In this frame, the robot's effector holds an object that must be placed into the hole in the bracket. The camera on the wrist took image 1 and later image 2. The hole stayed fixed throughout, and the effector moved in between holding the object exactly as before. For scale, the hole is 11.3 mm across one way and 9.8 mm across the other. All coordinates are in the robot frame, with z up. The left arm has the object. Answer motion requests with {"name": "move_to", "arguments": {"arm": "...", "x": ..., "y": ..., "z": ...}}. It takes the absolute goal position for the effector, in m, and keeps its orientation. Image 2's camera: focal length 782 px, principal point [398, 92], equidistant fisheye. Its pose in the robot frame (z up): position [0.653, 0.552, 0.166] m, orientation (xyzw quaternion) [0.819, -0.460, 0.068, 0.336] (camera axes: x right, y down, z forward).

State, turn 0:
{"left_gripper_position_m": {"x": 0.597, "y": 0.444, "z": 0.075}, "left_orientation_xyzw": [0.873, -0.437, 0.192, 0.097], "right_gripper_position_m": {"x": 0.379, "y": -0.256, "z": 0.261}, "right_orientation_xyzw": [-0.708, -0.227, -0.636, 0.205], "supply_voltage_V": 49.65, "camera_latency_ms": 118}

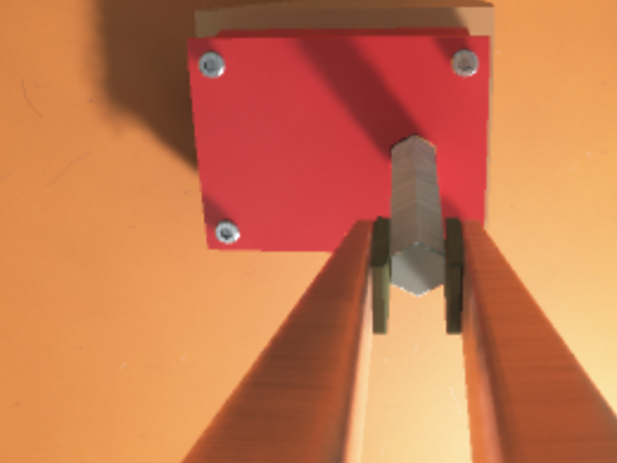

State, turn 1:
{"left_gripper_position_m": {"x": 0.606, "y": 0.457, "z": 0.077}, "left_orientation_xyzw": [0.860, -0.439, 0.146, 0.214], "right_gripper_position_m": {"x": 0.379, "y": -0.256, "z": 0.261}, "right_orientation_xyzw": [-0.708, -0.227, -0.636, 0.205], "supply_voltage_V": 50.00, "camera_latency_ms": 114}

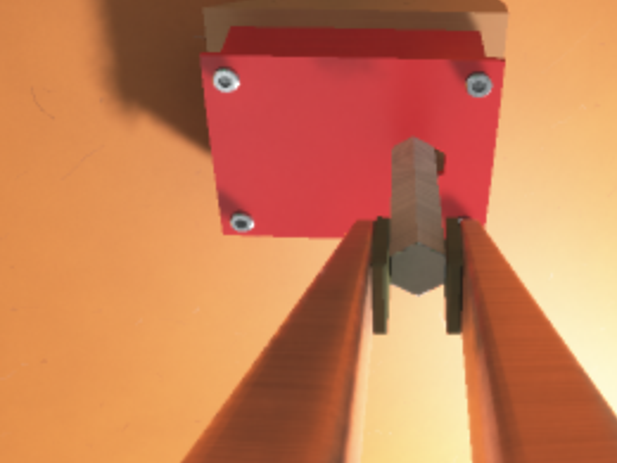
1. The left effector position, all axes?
{"x": 0.606, "y": 0.457, "z": 0.077}

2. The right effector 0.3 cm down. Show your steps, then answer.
Now at {"x": 0.379, "y": -0.256, "z": 0.261}
Move by {"x": 0.000, "y": 0.000, "z": -0.003}
x: 0.379 + 0.000 = 0.379
y: -0.256 + 0.000 = -0.256
z: 0.261 - 0.003 = 0.258
=> {"name": "move_to", "arguments": {"arm": "right", "x": 0.379, "y": -0.256, "z": 0.258}}
